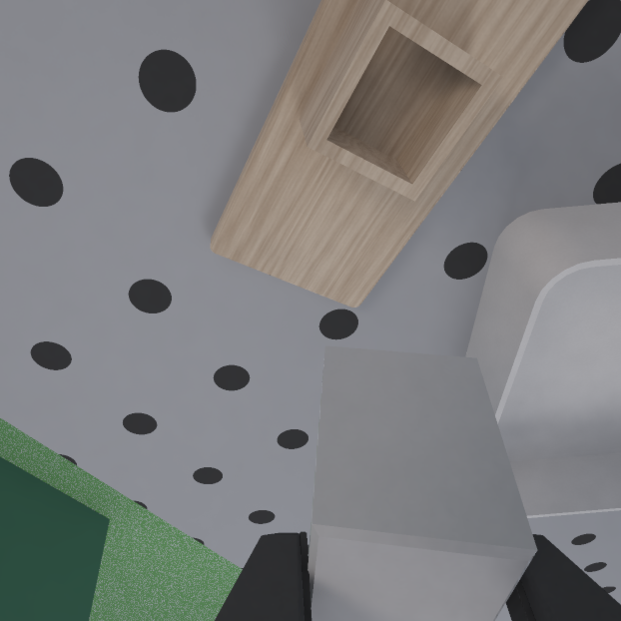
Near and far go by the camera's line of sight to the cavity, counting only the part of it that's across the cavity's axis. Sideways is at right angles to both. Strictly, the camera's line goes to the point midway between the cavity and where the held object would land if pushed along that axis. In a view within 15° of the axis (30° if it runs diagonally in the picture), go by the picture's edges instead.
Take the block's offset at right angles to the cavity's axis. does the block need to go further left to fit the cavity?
no

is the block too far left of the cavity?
yes

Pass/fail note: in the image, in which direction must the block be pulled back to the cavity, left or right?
Right

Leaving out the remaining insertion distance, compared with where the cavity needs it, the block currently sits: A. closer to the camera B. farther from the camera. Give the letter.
B

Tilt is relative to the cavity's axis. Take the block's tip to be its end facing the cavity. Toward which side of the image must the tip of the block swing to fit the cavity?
Left

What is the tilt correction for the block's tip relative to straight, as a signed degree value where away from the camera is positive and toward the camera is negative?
-9°

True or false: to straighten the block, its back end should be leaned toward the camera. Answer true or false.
false

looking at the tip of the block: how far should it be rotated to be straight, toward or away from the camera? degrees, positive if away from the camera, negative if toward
-9°

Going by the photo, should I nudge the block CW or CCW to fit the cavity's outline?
Nudge it 27° CW.

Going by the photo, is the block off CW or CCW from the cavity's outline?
It's off 27° CCW.
